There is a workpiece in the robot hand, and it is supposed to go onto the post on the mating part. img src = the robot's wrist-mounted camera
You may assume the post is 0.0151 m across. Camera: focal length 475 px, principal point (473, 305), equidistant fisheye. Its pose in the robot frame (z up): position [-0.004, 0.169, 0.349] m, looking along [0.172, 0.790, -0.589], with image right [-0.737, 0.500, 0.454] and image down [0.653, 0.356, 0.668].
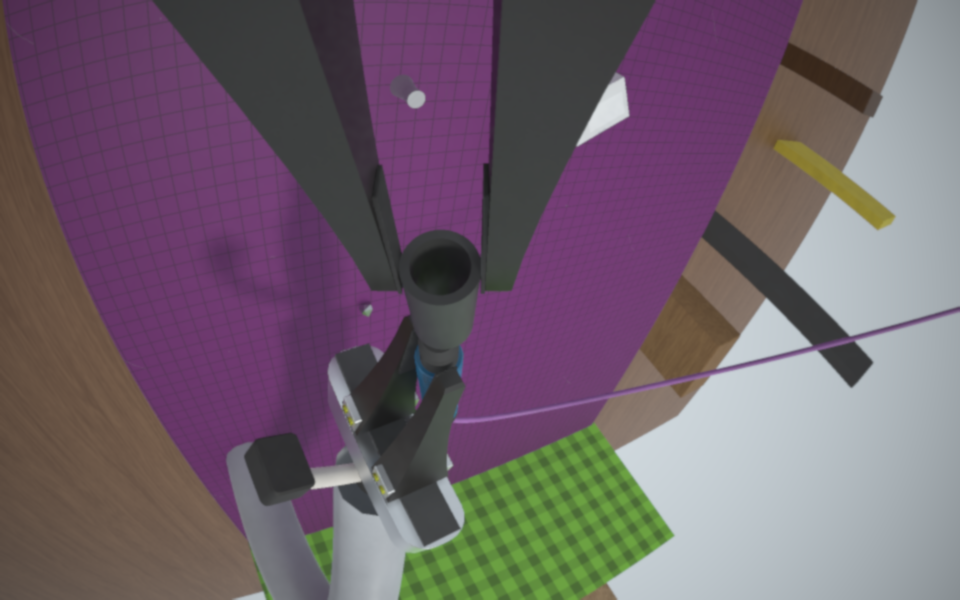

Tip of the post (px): (438, 337)
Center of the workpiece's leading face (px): (443, 320)
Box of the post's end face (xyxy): [422, 322, 455, 353]
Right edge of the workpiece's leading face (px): (473, 319)
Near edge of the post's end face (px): (438, 353)
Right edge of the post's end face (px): (455, 337)
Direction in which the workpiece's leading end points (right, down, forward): [-0.04, 0.32, 0.95]
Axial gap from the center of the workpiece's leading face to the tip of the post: 8.3 mm
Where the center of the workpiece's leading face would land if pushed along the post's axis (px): (443, 329)
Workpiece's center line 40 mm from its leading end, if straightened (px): (443, 257)
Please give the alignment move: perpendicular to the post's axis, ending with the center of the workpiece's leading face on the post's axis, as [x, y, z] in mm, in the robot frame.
[2.6, -1.0, 1.9]
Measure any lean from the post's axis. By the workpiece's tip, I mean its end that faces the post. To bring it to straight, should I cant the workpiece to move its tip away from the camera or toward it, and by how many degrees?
Tip toward the camera, 8°
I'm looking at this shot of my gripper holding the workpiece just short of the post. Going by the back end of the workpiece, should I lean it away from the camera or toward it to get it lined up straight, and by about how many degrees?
Away from the camera, 8°
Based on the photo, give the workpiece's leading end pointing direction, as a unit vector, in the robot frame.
[0.40, 0.84, -0.36]
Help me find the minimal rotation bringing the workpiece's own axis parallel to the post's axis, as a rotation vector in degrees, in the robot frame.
[5, -4, -4]
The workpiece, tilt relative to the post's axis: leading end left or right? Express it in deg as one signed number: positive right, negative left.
1
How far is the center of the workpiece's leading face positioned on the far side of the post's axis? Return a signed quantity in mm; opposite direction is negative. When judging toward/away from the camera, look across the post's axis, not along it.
3.0
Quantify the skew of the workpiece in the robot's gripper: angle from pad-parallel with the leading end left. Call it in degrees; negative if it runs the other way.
2
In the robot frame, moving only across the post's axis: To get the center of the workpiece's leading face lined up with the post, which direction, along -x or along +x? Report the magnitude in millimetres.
+x, 2.6 mm
